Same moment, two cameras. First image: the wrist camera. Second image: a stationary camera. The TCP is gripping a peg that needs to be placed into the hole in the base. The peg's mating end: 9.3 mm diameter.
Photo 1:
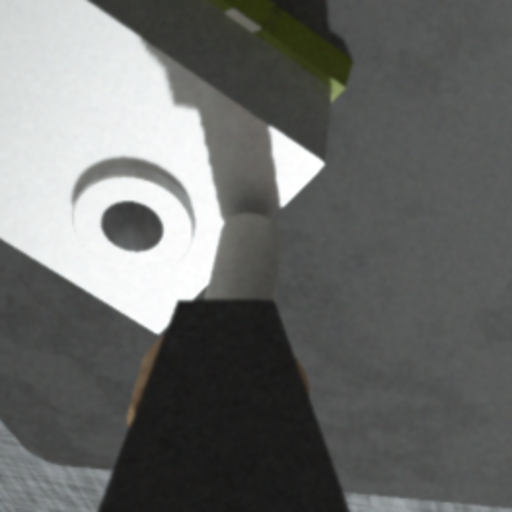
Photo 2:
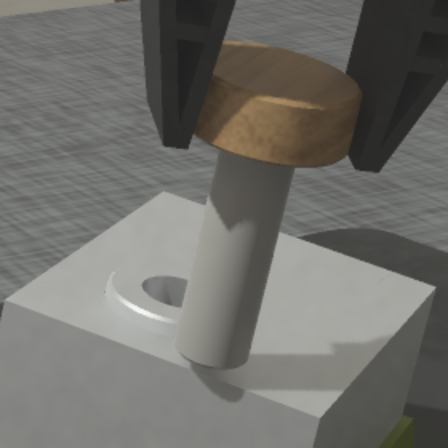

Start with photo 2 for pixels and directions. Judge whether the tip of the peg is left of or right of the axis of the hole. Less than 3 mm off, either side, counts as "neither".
Right
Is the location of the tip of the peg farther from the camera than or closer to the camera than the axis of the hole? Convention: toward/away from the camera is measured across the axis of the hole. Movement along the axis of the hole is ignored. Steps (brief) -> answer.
Photo 2: leading end at (210, 354), hole at (178, 292)
Photo 1: leading end at (251, 236), hole at (132, 227)
Let g be the gap along the axis, d the offset away from photo 2's camera, and s the offset to the right in photo 2
s ≈ 5.7 mm
In photo 2 it looks -6.4 mm out along the axis: 0.92 g + 0.39 d = -6.4
In photo 1 it looks 16.7 mm across the axis (right is positive): -1.0 d + 0.02 s = 16.7
Solving: g = 0.1 mm, d = -16.6 mm
Final answer: Closer
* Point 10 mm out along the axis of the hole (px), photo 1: (117, 270)
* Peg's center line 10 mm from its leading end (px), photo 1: (243, 281)
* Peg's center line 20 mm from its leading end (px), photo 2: (246, 203)
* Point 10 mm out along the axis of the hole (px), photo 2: (194, 221)
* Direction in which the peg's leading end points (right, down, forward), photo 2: [-0.23, 0.94, 0.26]
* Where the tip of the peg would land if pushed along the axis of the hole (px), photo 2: (209, 355)
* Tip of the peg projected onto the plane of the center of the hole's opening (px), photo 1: (251, 236)
